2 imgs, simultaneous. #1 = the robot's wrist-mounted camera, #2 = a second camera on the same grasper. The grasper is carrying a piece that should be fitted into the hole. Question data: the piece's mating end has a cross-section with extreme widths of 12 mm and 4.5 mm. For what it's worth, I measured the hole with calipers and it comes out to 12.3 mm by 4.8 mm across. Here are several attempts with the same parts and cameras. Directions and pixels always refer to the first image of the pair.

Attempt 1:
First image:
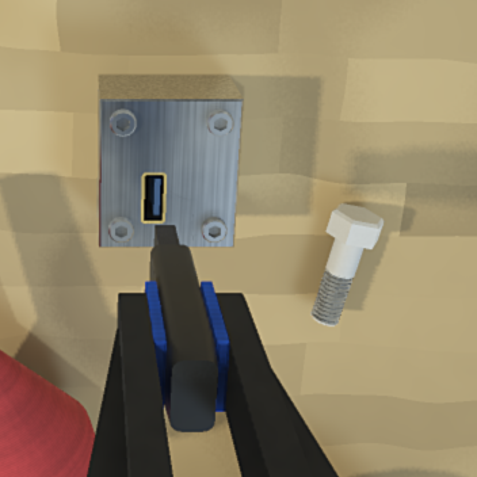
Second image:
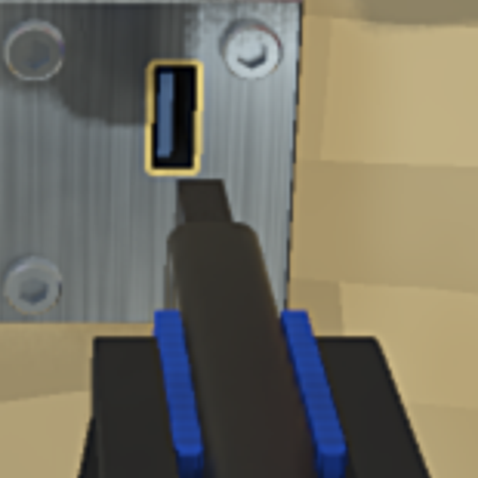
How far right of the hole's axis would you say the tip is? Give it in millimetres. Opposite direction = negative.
0.0
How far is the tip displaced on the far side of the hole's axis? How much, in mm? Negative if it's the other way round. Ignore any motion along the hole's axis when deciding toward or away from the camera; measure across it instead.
0.0
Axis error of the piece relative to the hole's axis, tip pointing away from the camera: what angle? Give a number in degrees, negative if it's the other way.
0
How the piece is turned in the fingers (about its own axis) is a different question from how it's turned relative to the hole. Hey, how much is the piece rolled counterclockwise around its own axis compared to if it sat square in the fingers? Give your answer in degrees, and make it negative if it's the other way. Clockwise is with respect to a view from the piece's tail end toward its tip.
0
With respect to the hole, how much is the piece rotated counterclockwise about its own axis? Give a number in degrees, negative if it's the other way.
0
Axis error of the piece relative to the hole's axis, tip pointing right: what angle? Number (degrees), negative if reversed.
0

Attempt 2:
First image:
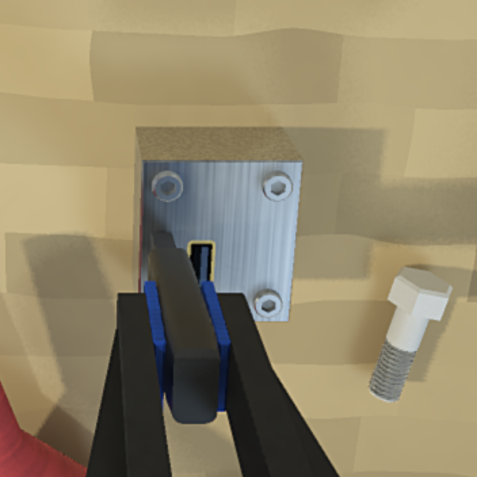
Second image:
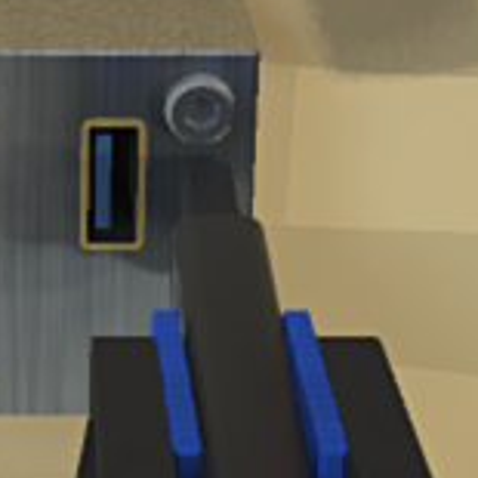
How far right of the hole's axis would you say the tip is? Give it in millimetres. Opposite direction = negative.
-7.8
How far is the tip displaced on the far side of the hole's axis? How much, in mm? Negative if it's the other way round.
-4.9
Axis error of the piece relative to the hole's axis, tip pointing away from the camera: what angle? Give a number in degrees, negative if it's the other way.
4
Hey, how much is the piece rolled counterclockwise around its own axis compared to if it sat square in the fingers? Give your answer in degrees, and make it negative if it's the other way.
0
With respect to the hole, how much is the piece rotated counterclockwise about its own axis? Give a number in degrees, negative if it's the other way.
0
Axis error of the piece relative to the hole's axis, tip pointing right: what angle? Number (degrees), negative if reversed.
-2

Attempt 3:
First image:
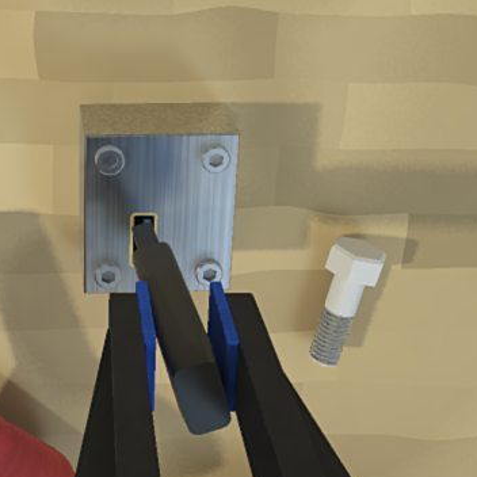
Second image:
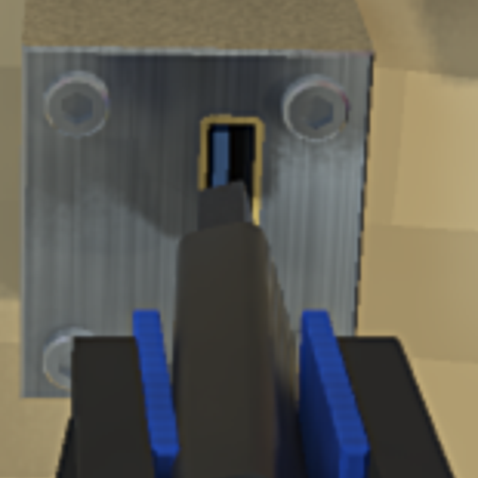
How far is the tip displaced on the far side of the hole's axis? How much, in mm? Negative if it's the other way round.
-2.4
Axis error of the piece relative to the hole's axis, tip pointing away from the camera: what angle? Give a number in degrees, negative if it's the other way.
-1
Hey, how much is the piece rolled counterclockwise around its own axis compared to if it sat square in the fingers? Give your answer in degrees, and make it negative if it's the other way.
16
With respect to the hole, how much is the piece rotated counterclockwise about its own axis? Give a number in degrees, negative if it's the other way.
16
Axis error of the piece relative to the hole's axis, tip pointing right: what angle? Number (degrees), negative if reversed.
-3

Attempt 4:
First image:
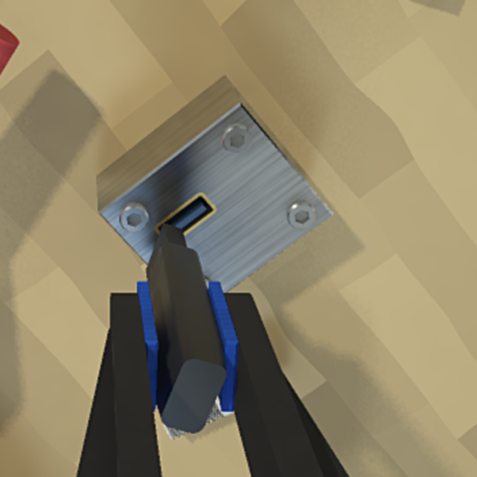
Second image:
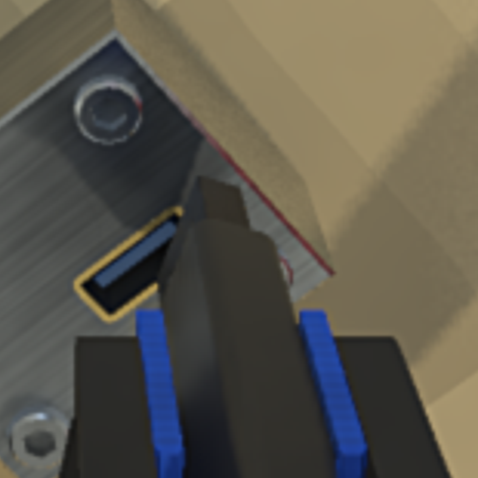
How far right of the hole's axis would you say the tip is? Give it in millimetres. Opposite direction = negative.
-6.0
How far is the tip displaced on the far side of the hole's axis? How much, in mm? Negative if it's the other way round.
4.0
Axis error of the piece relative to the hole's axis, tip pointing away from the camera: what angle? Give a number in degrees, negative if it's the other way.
0
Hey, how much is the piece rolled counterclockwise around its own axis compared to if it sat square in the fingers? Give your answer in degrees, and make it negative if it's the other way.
-18
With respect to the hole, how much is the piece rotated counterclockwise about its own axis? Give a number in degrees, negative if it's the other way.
32
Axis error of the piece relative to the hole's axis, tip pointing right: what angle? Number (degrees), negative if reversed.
0
